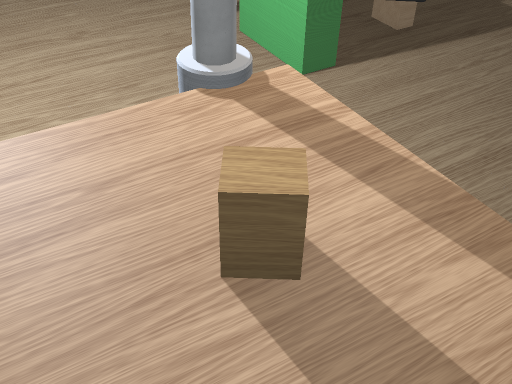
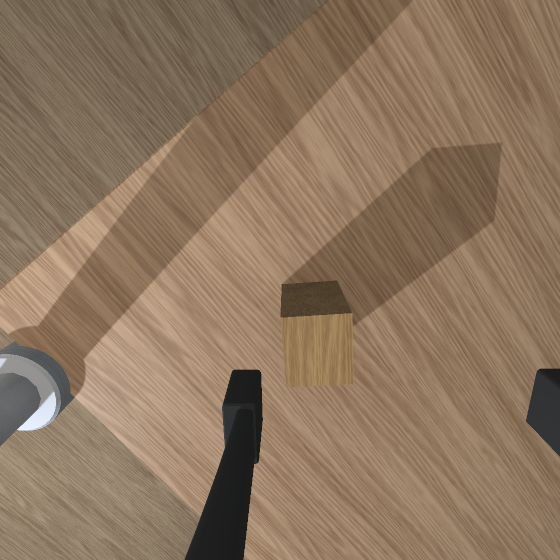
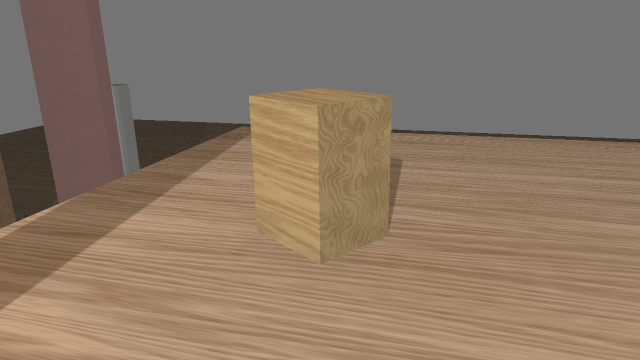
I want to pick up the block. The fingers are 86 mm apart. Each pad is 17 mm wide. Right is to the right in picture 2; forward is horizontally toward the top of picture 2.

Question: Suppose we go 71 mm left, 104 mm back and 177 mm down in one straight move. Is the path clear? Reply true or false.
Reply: false
